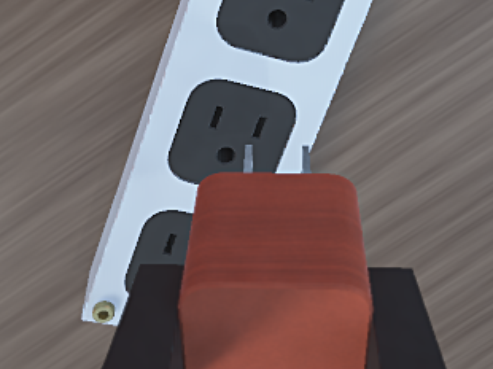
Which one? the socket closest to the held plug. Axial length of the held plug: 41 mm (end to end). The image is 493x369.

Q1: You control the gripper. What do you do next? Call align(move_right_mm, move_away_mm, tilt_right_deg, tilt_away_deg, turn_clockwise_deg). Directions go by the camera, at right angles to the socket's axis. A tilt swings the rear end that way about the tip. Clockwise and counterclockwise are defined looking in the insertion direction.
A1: align(-9.7, 11.4, 9, -6, 20)

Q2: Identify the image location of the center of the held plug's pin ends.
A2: (277, 172)

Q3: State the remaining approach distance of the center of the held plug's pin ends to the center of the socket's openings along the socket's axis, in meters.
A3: 0.0332 m

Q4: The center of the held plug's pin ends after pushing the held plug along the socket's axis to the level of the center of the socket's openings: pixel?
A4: (261, 96)

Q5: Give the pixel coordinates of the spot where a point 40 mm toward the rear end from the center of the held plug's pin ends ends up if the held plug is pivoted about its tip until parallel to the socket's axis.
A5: (308, 321)

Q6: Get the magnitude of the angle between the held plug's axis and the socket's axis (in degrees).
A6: 11°
